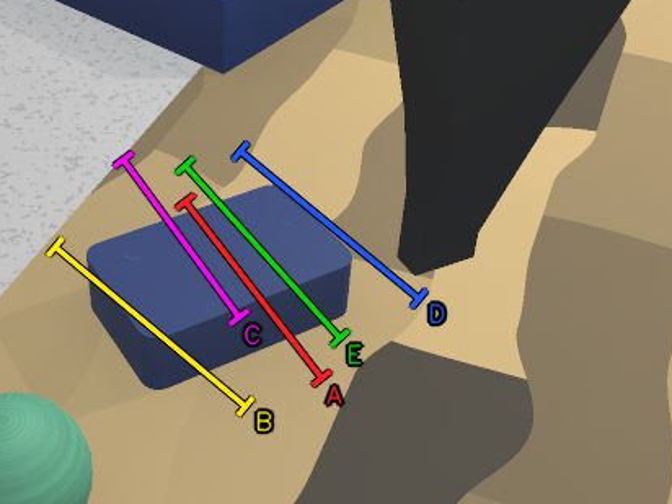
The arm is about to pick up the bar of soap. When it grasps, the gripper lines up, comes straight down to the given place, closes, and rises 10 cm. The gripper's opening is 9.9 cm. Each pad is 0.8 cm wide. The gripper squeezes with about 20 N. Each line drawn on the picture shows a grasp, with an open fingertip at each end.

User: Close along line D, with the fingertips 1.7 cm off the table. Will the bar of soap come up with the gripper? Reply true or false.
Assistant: false
